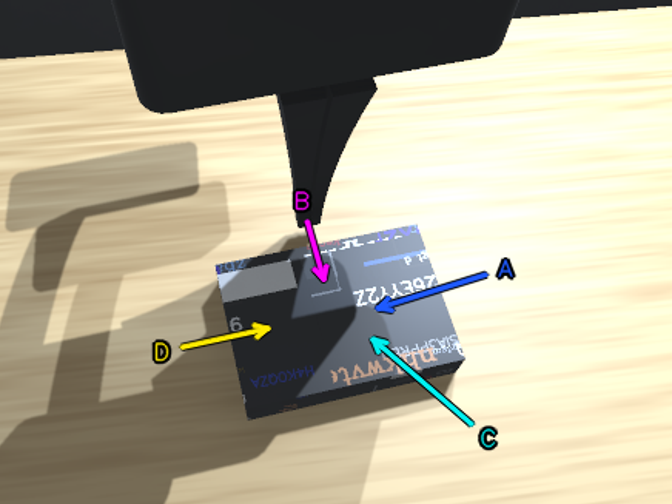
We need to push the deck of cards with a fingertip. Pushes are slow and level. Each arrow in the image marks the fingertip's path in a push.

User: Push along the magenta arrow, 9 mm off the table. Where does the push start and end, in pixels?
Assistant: From (307, 221) to (323, 279)

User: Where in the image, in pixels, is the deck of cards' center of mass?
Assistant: (335, 318)

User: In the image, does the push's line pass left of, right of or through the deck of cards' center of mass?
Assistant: Through it

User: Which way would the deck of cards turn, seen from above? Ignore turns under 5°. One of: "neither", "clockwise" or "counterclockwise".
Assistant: neither
